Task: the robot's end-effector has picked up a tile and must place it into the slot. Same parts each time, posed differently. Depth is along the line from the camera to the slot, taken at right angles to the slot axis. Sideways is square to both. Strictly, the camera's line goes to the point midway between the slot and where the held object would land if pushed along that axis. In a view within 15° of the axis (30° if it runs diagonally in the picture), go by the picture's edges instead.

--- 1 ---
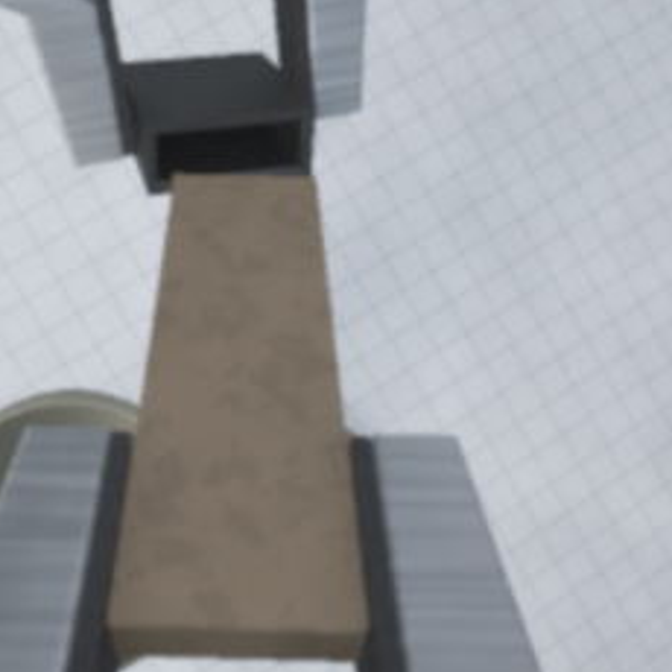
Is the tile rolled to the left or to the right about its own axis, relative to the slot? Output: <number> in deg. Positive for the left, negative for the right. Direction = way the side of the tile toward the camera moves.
1

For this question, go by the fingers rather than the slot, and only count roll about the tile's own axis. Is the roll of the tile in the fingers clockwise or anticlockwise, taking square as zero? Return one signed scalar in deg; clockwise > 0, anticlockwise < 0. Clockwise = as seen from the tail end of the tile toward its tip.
0

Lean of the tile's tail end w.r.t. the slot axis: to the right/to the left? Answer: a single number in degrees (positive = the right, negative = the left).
-17
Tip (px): [245, 191]
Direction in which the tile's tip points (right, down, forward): [0.02, -0.61, 0.79]

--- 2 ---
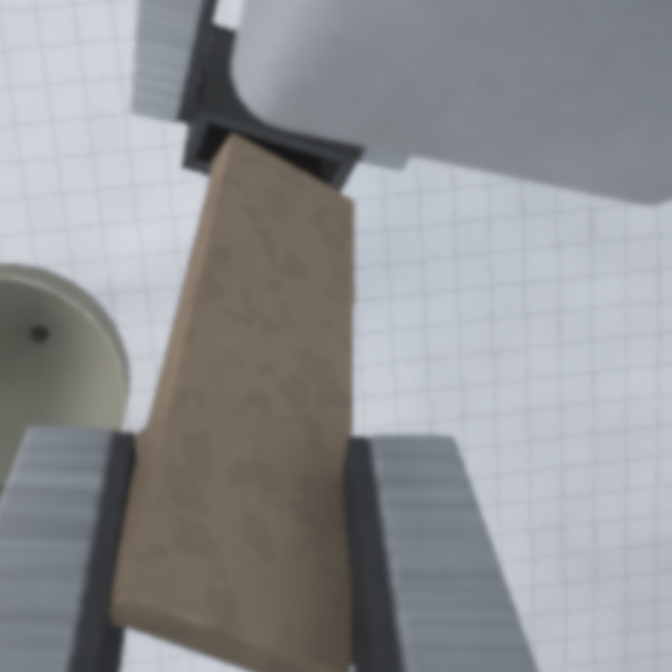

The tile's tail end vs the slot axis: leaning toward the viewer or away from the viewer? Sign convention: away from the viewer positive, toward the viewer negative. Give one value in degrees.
-2

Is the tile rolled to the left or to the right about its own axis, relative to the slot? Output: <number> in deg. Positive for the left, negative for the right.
-11

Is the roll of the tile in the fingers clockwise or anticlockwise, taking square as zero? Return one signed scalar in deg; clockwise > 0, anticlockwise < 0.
29

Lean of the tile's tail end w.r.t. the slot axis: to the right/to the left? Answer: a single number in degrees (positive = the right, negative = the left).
-5
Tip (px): [284, 180]
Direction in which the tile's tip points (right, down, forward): [0.13, -0.65, 0.75]

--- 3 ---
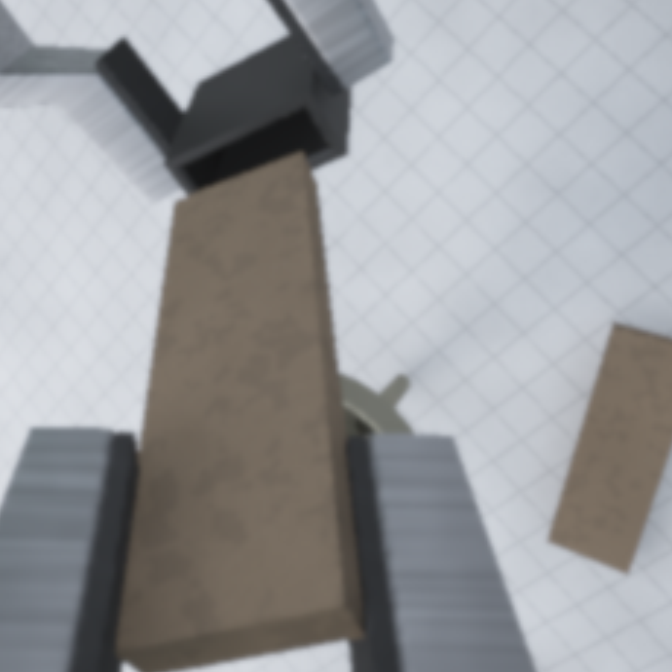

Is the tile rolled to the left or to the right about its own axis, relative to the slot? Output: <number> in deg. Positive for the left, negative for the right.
-7

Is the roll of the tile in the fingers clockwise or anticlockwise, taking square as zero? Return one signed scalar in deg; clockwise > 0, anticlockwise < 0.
-26

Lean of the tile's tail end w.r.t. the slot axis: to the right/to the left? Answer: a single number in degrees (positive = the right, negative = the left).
7
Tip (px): [244, 191]
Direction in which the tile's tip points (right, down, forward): [0.02, -0.61, 0.79]

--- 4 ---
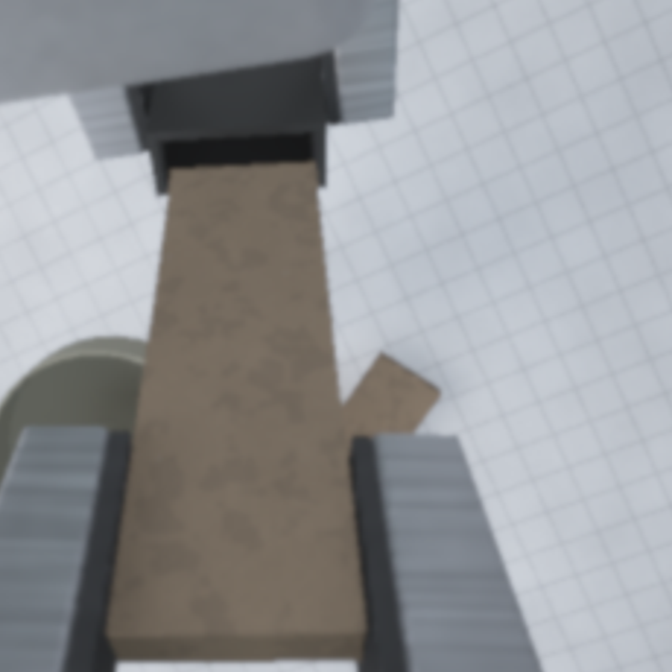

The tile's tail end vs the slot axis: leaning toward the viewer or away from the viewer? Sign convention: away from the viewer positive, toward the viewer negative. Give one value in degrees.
0

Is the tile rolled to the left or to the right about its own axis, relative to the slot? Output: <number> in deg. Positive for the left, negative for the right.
0

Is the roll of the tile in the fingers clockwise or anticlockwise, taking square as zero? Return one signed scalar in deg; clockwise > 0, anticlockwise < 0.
-5

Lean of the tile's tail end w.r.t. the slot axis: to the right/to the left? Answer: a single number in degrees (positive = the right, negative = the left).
0
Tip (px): [244, 181]
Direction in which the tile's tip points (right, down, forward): [0.02, -0.64, 0.77]
